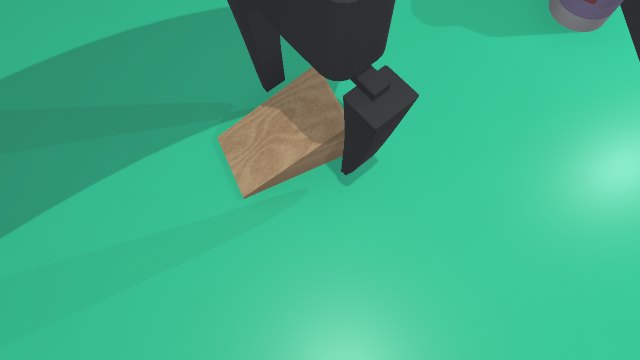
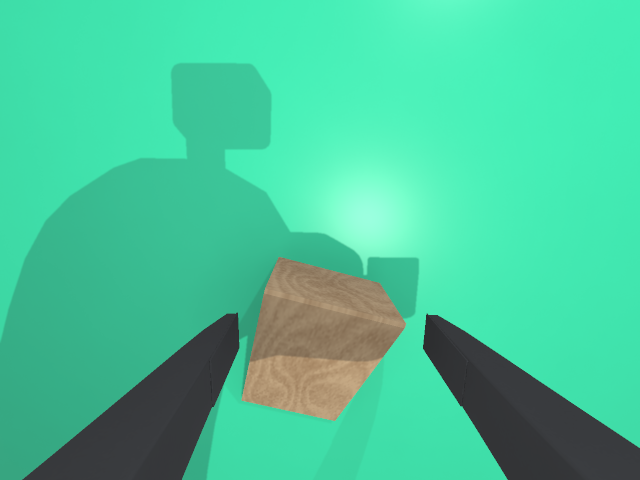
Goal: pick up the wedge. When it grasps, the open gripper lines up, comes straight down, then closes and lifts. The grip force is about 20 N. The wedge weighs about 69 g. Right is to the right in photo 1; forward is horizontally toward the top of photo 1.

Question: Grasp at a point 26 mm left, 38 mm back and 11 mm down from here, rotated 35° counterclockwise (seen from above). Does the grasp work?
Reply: No.
